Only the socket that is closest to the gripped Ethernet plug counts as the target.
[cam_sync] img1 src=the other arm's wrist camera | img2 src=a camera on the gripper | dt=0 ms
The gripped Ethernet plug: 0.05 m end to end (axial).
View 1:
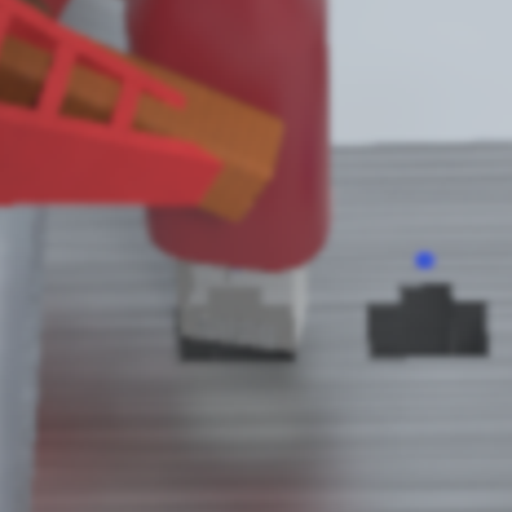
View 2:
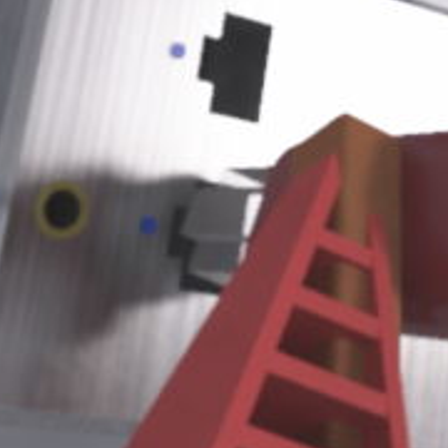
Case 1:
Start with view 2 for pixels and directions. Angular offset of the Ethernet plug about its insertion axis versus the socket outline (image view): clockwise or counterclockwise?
clockwise

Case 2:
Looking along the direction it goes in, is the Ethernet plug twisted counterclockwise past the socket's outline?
No.

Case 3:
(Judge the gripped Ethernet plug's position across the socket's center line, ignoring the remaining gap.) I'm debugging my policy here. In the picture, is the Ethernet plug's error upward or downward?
Upward
